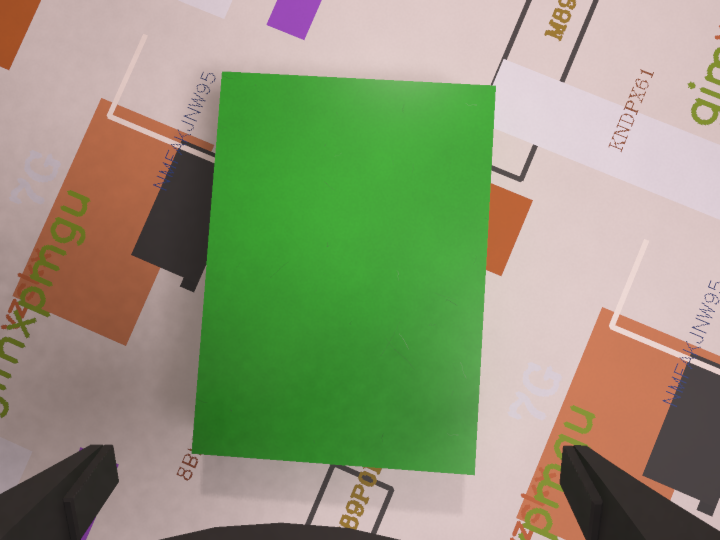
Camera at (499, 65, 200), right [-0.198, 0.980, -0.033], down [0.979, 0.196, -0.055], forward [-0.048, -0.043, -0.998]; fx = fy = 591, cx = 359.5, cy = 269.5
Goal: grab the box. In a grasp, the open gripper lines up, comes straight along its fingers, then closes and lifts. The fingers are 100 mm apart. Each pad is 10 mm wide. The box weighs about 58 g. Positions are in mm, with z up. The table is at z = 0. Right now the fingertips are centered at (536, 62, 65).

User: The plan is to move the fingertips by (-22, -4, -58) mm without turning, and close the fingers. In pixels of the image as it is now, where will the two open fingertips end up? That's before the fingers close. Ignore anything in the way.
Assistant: (198, 344) and (504, 343)

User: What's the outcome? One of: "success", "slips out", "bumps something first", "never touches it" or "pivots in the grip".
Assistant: success

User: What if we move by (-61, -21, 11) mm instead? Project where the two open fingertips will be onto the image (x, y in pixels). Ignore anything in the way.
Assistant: (64, 173) and (532, 167)

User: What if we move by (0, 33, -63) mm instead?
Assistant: (296, 430) and (601, 431)

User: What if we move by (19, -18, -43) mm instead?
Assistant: (110, 472) and (445, 474)

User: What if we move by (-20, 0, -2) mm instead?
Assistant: (140, 374) and (573, 373)

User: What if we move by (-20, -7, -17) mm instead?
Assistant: (137, 362) and (526, 361)

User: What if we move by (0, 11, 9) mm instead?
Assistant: (149, 484) and (625, 486)

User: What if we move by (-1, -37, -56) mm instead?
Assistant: (85, 388) and (393, 388)
